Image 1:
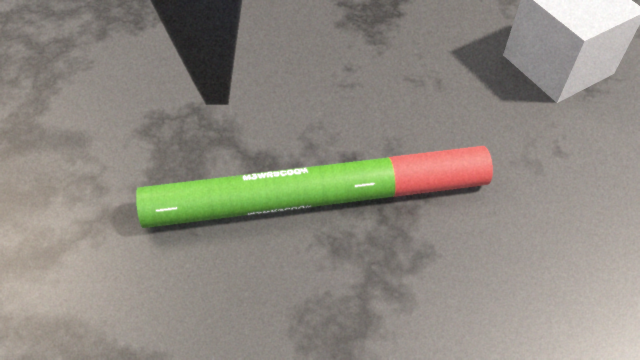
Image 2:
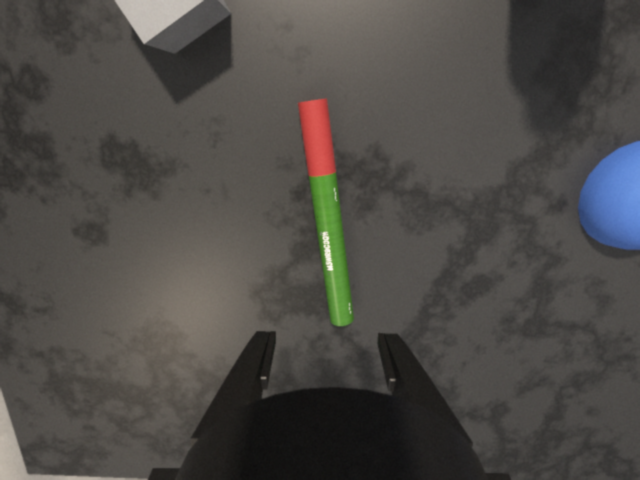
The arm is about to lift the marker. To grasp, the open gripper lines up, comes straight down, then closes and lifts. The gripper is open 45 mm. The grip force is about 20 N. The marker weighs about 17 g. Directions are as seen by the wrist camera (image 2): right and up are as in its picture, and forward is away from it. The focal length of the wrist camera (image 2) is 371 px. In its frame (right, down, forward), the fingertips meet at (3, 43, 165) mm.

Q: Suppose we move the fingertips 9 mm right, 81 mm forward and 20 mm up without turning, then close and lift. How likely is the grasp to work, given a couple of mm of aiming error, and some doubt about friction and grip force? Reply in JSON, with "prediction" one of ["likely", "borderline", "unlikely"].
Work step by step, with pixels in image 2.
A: Open fingertips: (304, 273) and (372, 274)
Their height above the table: 3 mm
Way in: clear.
The fingers overlap it by 13 mm from their tips.
Width at the pads: 16 mm
Once gripped, the pads press on it about 10° from head-on.
Weight: about 17 g
Center of mass: (328, 221), 39 mm horizontally from the middle of where it's gripped
The pads can hold that.
Answer: {"prediction": "likely"}

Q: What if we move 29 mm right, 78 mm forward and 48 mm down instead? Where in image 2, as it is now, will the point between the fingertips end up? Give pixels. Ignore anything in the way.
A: (369, 379)

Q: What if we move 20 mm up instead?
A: (326, 291)
